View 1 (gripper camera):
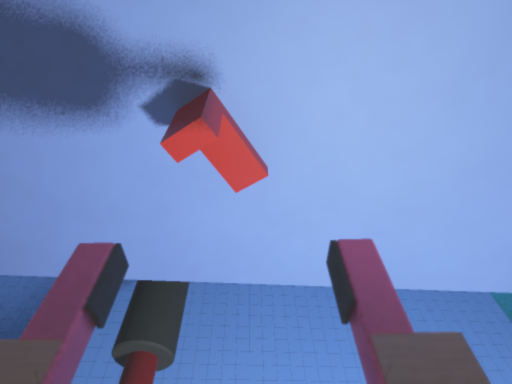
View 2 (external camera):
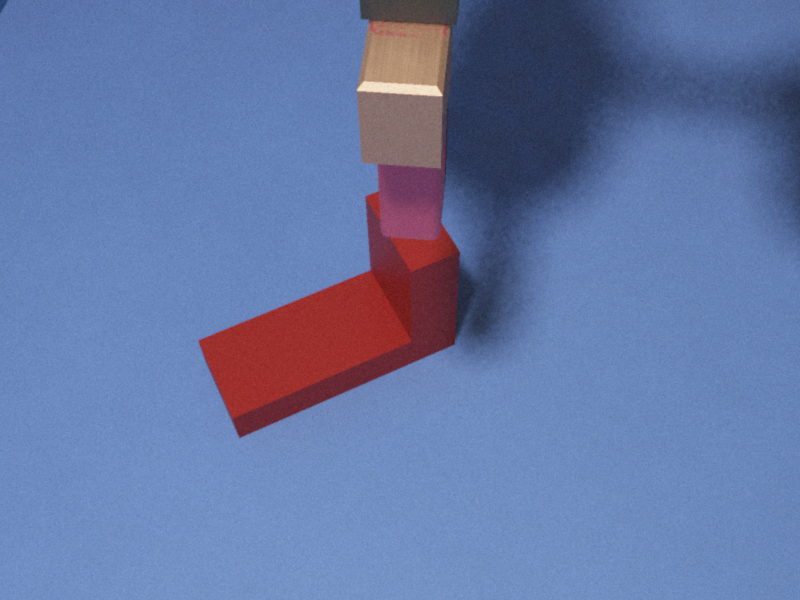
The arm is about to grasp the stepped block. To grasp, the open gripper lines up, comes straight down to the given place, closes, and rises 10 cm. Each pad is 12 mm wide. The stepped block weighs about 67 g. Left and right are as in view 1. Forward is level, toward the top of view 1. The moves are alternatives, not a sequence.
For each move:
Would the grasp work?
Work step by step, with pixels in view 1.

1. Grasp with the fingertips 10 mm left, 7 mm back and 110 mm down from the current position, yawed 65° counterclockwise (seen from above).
Open fingertips: (204, 179) and (245, 86)
Their height above the table: 57 mm
Way in: clear.
The fingers overlap it by 3 mm from their tips.
They meet a corner or a slope.
That's too steep for friction to hold.
Answer: No.

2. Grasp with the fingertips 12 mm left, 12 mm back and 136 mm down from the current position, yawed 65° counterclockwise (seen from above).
Open fingertips: (206, 165) and (243, 81)
Their height above the table: 30 mm
Way in: clear.
The fingers overlap it by 29 mm from their tips.
They meet a corner or a slope.
That's too steep for friction to hold.
Answer: No.
